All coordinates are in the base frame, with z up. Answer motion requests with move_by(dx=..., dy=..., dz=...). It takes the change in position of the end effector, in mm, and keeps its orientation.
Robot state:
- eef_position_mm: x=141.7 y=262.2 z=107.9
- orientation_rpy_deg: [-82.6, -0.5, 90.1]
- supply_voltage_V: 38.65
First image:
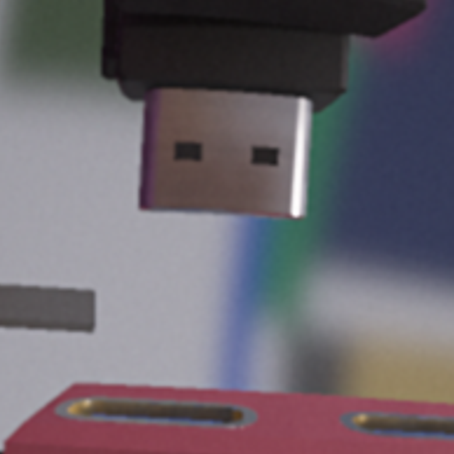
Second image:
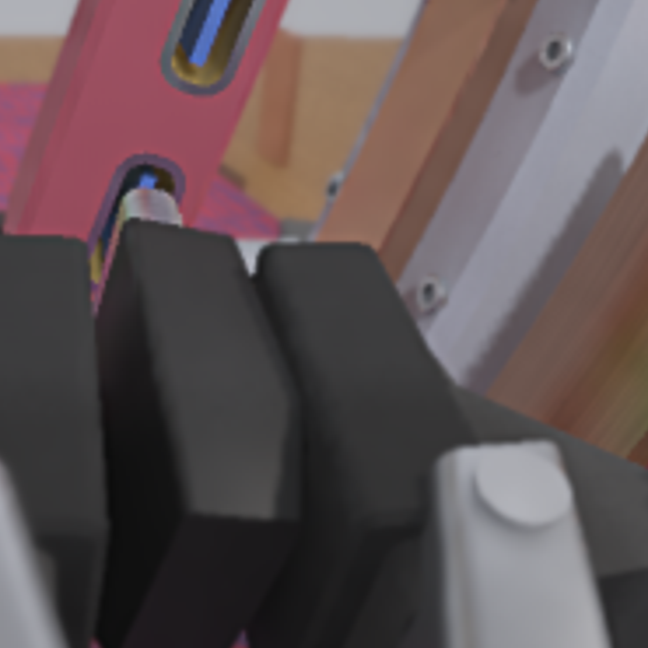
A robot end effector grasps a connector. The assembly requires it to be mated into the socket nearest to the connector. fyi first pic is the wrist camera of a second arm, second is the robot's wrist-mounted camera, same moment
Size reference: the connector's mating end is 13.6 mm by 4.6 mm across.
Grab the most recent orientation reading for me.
[-82.6, -0.5, 90.1]
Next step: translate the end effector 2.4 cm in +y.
move_by(dx=0.0, dy=24.0, dz=0.0)
